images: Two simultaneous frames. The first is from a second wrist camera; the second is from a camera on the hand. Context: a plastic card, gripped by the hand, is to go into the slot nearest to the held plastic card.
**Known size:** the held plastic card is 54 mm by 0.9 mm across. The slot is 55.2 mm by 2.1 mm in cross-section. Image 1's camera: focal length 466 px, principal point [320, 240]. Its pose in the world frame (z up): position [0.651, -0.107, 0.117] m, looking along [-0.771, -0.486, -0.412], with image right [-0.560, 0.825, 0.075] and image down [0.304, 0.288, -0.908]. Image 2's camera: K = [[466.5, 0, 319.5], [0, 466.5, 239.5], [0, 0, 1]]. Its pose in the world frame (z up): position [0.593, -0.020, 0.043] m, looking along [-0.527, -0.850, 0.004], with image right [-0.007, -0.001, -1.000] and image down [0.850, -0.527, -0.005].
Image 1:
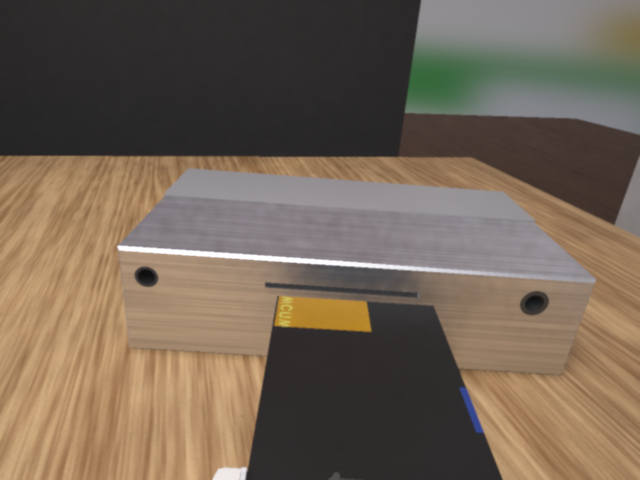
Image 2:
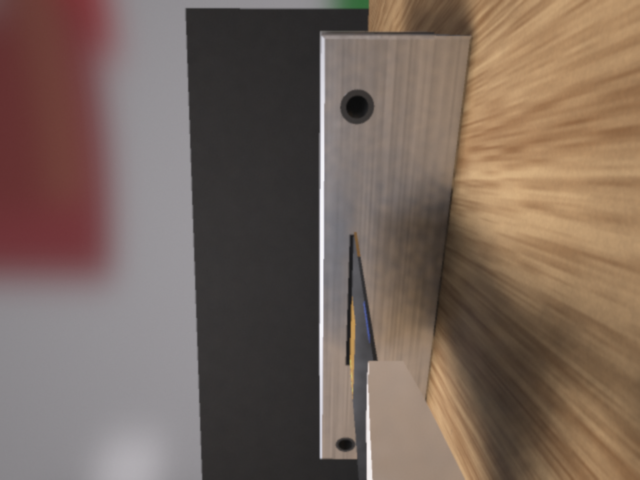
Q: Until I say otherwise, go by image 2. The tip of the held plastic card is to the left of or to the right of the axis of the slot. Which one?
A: right
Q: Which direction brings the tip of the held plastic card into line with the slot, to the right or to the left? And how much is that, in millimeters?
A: 1.0 mm left
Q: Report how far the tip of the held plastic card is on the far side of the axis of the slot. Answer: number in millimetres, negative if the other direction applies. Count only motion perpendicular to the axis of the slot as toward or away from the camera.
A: -4.3
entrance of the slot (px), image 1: [342, 290]
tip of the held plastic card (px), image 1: [355, 301]
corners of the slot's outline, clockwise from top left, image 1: [265, 282], [418, 292], [418, 297], [265, 287]
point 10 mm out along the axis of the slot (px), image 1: [343, 305]
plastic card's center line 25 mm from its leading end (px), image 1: [360, 346]
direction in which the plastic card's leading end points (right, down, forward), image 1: [0.01, -0.41, 0.91]
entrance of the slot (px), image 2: [350, 304]
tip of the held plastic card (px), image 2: [353, 303]
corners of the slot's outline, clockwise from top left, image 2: [349, 235], [355, 235], [350, 364], [345, 364]
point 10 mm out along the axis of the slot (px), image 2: [351, 320]
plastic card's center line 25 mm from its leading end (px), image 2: [357, 348]
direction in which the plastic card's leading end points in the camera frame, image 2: [0.01, -0.41, 0.91]
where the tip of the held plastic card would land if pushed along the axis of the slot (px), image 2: [352, 294]
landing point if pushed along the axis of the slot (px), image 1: [354, 292]
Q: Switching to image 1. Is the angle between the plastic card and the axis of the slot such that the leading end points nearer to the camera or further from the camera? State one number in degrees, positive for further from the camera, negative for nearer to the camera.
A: 0
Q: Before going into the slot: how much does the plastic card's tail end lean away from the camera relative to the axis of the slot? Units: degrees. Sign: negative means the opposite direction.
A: 0
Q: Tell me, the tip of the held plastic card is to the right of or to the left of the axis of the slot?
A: right
